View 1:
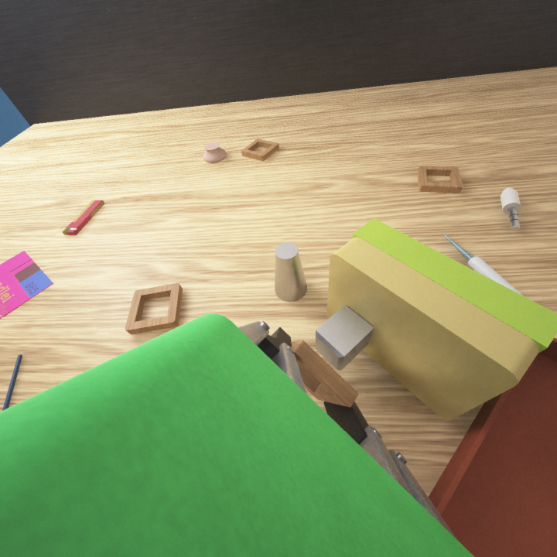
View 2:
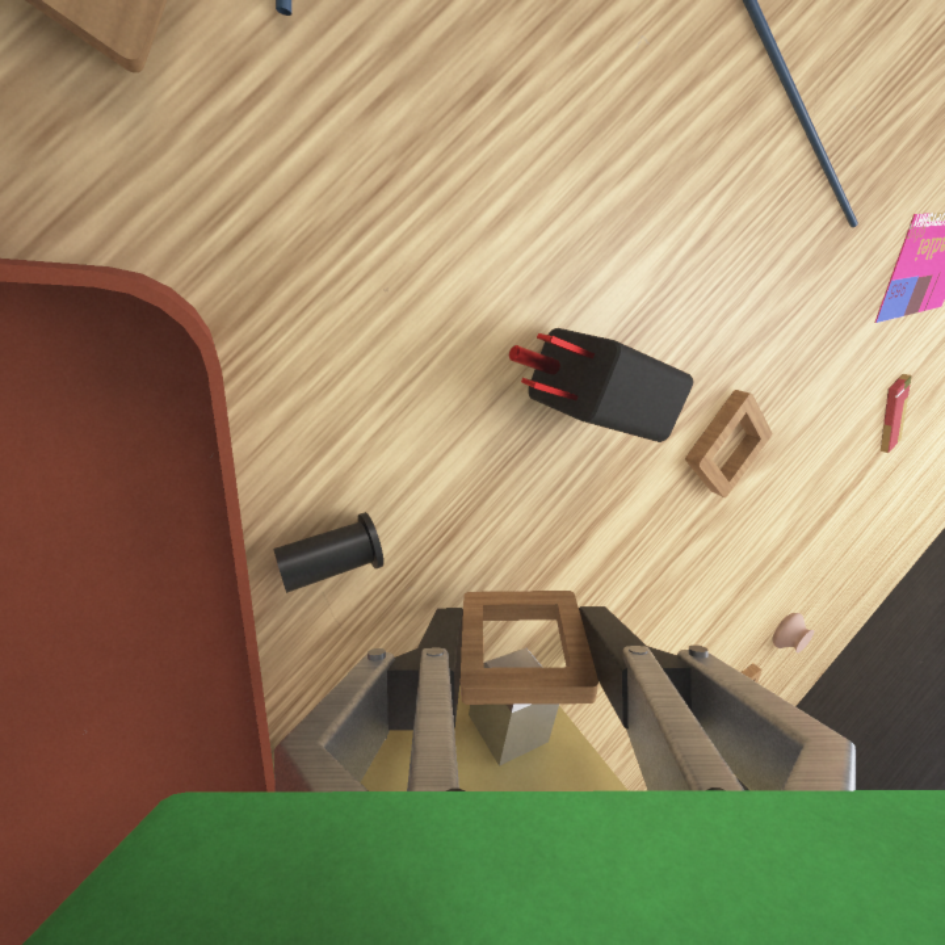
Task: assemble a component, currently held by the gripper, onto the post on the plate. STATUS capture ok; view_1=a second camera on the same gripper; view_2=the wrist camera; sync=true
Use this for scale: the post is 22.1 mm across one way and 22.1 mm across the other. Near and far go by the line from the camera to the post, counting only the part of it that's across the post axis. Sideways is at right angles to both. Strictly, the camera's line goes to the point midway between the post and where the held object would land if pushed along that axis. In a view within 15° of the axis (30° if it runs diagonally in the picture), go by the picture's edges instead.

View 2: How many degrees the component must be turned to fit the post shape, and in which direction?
30° counterclockwise
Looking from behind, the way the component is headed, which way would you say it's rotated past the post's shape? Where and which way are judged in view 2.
Clockwise.
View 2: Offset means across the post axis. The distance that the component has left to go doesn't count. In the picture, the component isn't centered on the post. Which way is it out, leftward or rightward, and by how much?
Leftward, 1.0 mm
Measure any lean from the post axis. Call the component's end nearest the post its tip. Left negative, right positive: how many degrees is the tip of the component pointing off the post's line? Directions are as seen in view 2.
8°
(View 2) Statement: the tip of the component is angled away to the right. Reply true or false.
true
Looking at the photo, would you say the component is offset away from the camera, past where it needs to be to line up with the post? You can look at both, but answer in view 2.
No
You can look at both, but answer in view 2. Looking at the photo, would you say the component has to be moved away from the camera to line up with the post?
Yes
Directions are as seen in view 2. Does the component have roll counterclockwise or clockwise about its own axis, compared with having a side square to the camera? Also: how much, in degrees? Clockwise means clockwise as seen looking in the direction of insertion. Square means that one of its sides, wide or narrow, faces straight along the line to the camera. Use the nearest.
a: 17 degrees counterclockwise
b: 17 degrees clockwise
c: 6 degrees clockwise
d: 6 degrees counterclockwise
d
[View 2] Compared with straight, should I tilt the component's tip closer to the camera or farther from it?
Closer to the camera.
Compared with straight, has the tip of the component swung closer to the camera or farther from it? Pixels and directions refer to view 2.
farther
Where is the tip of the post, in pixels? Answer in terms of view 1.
(326, 352)
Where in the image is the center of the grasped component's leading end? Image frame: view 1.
(314, 367)
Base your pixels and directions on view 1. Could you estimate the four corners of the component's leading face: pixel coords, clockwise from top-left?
(278, 345), (302, 338), (360, 394), (324, 389)
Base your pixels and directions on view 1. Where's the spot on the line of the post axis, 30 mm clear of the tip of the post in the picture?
(288, 387)
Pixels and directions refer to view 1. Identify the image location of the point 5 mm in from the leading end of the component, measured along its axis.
(309, 374)
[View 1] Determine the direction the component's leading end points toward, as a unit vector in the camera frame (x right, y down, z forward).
[0.63, -0.65, 0.43]
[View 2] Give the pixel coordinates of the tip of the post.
(520, 673)
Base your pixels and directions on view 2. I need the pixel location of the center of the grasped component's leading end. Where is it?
(523, 650)
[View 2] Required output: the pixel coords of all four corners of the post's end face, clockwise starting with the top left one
(486, 662), (526, 648), (556, 684), (514, 701)
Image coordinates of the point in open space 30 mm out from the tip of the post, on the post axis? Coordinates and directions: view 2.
(536, 604)
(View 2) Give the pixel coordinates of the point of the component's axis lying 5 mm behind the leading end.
(523, 639)
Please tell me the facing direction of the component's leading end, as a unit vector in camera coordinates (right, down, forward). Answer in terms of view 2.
[0.03, 0.89, 0.45]
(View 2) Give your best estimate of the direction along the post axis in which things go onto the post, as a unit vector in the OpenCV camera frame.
[-0.14, 0.92, 0.37]
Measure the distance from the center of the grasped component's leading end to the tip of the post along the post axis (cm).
1.13 cm
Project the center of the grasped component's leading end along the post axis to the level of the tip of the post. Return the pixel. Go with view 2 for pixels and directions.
(517, 674)
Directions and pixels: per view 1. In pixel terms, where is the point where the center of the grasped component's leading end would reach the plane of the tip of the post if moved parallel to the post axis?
(328, 354)
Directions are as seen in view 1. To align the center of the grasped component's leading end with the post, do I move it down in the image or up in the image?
Up
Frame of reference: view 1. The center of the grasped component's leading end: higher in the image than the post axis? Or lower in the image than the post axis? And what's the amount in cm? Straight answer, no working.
Lower, 0.15 cm
